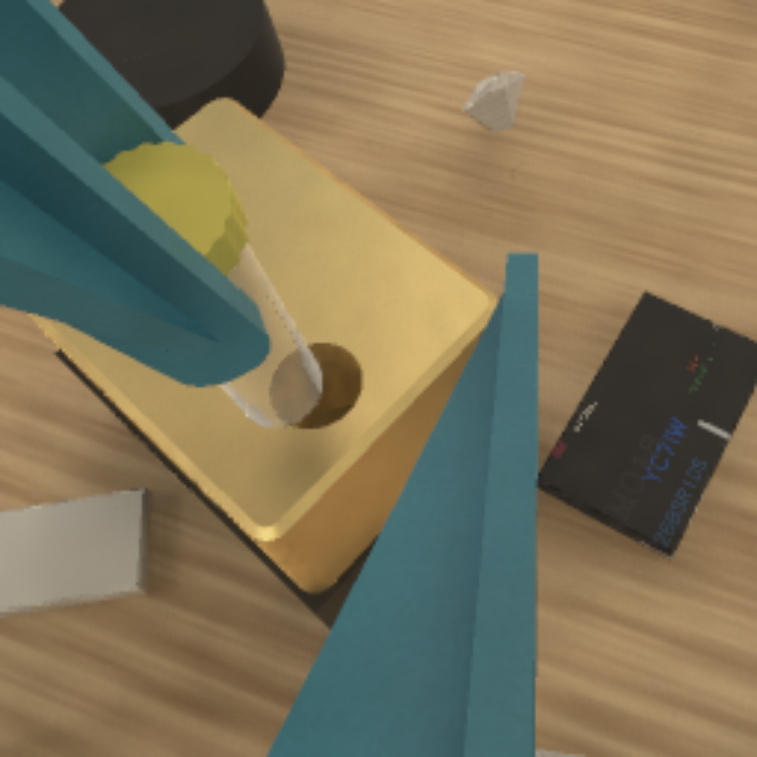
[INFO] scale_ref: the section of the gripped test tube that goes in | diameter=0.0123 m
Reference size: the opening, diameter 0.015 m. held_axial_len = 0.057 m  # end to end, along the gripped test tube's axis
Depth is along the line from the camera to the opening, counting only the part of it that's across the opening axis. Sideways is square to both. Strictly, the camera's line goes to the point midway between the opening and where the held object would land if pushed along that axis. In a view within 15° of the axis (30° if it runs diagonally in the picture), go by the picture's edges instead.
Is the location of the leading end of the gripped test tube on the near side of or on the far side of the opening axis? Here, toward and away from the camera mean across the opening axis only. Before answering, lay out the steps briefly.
Bottom at [281, 388], opening at [316, 385]
Gap along the axis ≈ 13.2 mm
Pushed straight in, it lands at [303, 423]
Its miss has a component of 26.5 px to the near side
Scale that way ≈ 5.61 px/mm
Offset = 26.5 / 5.61 = 4.7 mm
=> Near side

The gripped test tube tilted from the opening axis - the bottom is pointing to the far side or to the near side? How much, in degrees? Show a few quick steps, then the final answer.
If it were straight, the gripped test tube would be seen about 29° from end-on
It's seen about 22° from end-on
Its upper end leans 29 - 22 = 7° to the near side, so its bottom points to the far side
=> 7° to the far side

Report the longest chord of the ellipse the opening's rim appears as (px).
97

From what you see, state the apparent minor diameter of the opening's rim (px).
82

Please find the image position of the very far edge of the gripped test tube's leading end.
[264, 358]

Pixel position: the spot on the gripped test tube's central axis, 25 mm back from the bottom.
[237, 326]

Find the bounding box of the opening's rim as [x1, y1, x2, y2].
[269, 343, 362, 429]

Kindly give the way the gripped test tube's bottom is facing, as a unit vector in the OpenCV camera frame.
[0.00, 0.46, 0.89]

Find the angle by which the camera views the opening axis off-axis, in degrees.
29

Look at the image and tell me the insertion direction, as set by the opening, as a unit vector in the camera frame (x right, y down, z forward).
[0.05, 0.56, 0.83]

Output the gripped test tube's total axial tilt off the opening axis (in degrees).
7
